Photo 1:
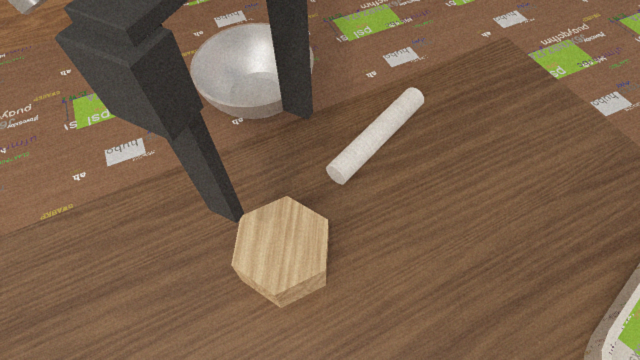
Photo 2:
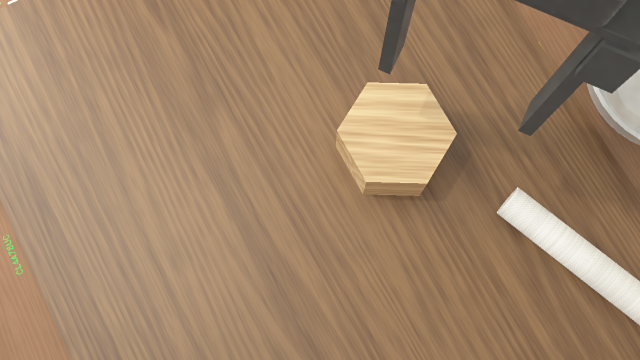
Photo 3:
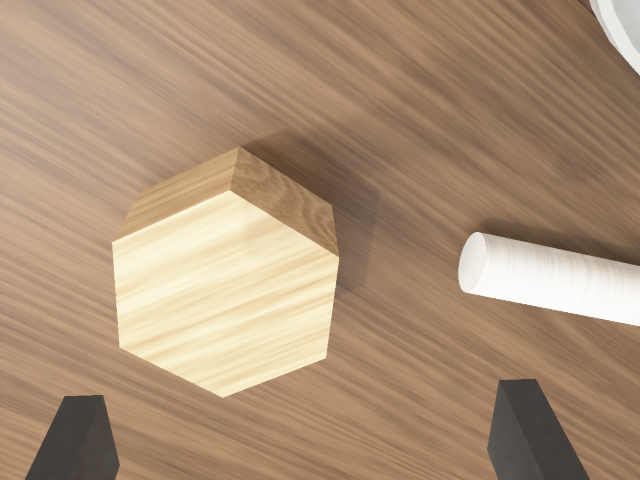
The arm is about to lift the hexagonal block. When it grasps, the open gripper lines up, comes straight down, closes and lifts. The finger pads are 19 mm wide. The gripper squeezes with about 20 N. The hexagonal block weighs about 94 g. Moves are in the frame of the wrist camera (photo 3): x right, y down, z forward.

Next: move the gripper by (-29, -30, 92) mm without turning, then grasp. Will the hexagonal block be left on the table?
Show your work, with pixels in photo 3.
Open fingertips: (122, 263) and (339, 256)
Their height above the table: 11 mm
Way in: clear.
The fingers overlap it by 28 mm from their tips.
Width at the pads: 70 mm
Once gripped, the pads press on it about 5° from head-on.
Weight: about 94 g
Center of mass: (231, 272), 1 mm horizontally from the middle of where it's gripped
The pads can hold that.
Answer: No.

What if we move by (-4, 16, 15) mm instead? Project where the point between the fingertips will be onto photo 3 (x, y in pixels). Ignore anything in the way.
(287, 470)

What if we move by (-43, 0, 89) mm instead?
(188, 345)
